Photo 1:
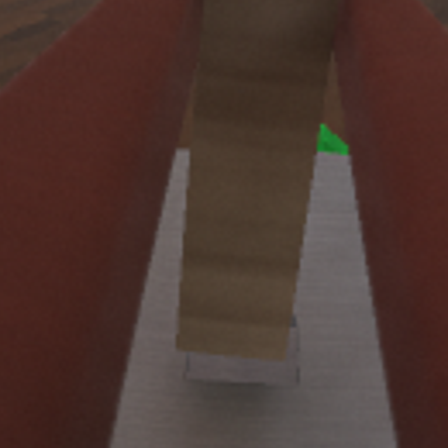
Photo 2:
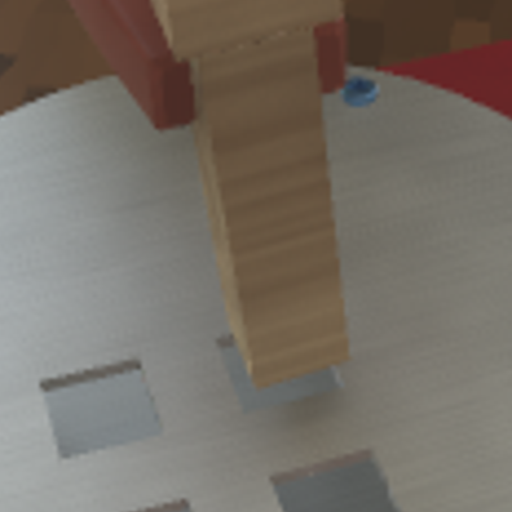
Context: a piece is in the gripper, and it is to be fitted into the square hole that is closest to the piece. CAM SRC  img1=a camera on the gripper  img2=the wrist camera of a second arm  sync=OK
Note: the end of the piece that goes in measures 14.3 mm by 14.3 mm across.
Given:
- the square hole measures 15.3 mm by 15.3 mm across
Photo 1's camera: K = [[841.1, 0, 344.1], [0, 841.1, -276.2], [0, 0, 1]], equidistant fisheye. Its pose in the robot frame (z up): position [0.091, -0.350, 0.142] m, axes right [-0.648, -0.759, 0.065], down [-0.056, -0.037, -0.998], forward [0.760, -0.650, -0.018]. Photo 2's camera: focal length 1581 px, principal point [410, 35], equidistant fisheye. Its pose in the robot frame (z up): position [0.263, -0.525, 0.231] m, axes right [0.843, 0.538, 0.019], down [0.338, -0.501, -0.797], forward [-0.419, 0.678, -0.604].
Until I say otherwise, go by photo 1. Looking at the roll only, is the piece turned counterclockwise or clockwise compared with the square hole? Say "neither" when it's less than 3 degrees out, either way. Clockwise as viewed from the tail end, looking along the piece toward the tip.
neither
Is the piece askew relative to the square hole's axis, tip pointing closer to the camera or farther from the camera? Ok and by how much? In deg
Farther, 1 degree
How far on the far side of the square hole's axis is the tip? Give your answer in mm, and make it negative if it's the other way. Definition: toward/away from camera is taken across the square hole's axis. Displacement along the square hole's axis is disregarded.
0.3
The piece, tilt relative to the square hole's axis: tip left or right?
Left
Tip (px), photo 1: [232, 322]
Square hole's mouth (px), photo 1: [243, 346]
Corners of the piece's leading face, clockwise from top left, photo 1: [185, 285], [283, 296], [284, 361], [175, 349]
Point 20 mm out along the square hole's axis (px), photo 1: [245, 240]
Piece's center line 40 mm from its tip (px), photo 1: [259, 80]
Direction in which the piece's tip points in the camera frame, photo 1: [-0.13, 0.99, 0.02]
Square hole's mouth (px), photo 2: [278, 362]
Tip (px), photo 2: [288, 340]
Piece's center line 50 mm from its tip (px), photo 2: [248, 74]
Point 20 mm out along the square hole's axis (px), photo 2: [272, 267]
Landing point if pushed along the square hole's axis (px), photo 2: [289, 360]
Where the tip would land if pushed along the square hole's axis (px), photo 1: [232, 344]
